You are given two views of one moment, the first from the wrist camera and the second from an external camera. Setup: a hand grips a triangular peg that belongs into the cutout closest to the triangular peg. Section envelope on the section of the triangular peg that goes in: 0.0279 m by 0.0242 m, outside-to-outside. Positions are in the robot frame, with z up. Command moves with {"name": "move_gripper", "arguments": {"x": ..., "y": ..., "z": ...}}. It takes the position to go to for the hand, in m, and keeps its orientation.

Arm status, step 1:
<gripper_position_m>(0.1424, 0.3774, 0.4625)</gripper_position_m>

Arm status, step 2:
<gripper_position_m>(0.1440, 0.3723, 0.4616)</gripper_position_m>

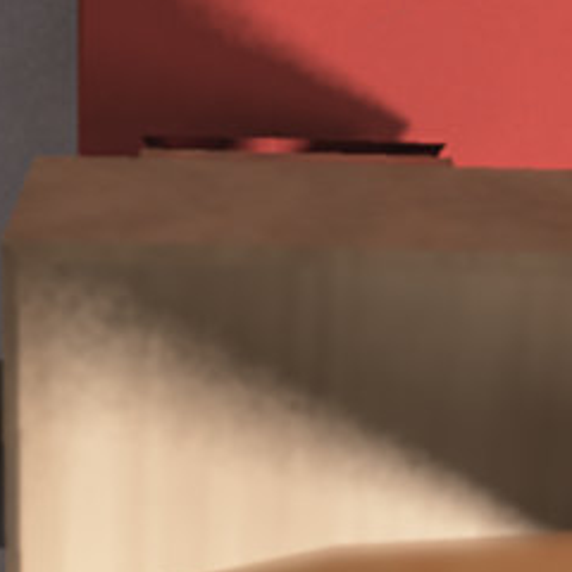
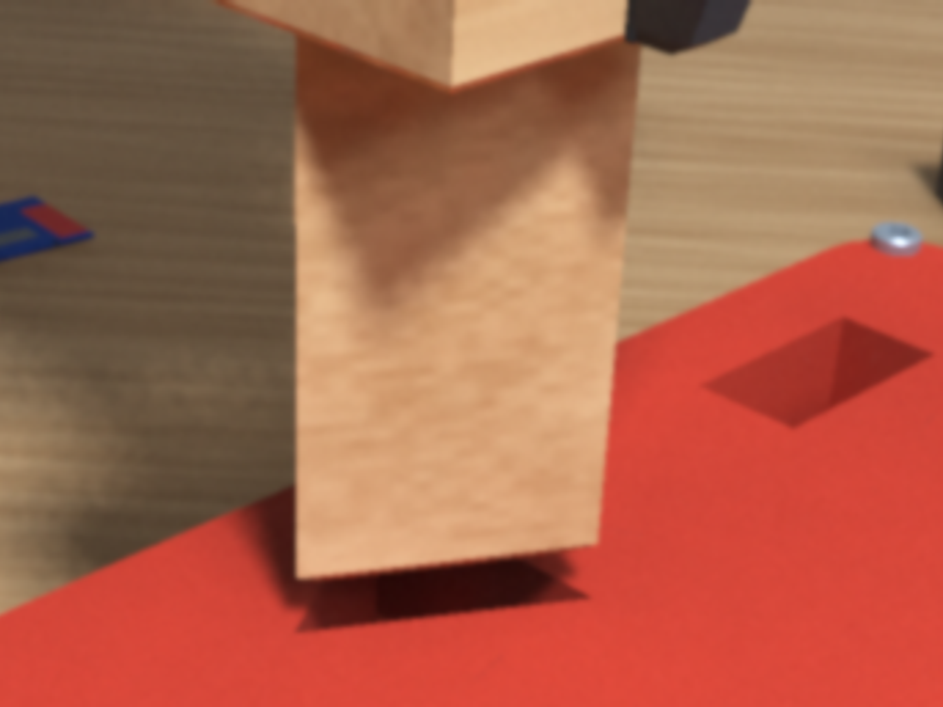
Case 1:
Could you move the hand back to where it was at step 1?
{"name": "move_gripper", "arguments": {"x": 0.1424, "y": 0.3774, "z": 0.4625}}
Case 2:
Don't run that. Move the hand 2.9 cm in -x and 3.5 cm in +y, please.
{"name": "move_gripper", "arguments": {"x": 0.1150, "y": 0.4073, "z": 0.4616}}
